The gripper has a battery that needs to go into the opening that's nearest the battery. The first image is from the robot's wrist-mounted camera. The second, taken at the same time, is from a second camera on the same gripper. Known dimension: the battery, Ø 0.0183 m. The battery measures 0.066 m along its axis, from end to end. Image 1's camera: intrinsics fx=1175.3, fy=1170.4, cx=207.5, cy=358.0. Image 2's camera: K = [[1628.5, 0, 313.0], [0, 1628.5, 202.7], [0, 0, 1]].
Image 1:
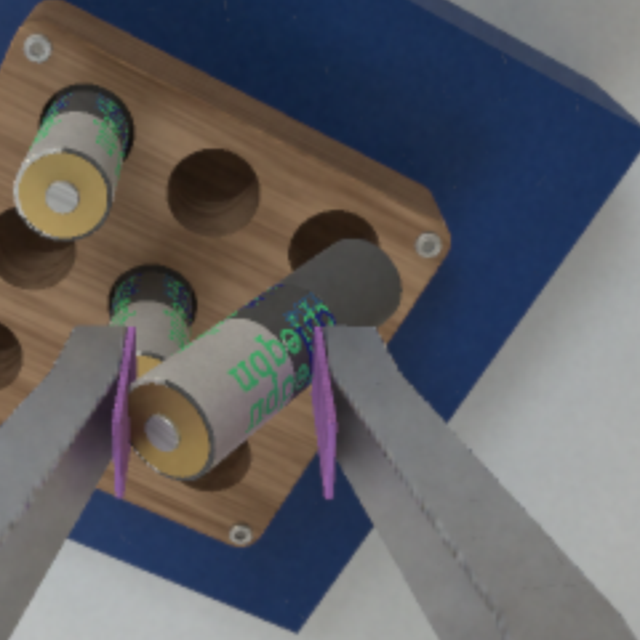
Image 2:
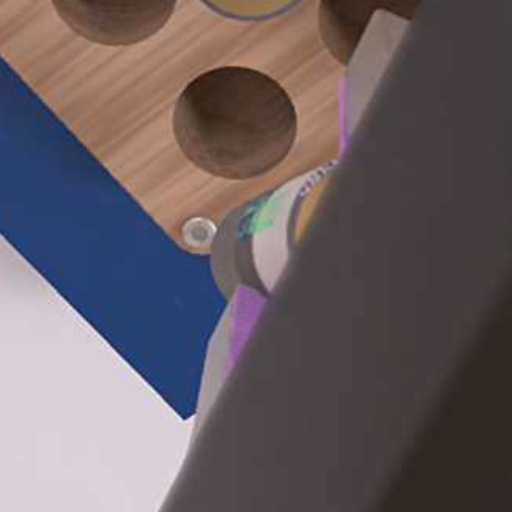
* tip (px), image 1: [360, 281]
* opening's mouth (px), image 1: [334, 253]
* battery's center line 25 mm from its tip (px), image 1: [295, 331]
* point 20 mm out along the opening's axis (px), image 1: [342, 289]
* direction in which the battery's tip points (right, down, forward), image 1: [0.56, -0.41, 0.72]
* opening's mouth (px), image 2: [234, 123]
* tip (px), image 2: [270, 257]
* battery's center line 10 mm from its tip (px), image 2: [282, 254]
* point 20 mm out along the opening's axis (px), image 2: [227, 177]
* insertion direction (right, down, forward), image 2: [0.01, -0.46, 0.89]
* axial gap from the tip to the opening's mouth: 36 mm
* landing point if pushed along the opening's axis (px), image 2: [278, 152]
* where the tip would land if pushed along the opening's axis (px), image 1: [344, 216]

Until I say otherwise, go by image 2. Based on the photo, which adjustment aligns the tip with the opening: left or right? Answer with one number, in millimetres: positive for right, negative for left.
-8

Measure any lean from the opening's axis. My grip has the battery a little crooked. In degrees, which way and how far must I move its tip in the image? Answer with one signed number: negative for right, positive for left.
-8°

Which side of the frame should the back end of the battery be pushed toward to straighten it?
Left

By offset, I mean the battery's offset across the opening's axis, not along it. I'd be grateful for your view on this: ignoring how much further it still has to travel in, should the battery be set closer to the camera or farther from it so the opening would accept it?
closer

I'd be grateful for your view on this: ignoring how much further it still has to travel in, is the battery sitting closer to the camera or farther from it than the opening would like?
farther

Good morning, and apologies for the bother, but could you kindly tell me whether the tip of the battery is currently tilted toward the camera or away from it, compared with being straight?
Away

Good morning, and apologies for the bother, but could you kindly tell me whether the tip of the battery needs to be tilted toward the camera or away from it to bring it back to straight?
Toward
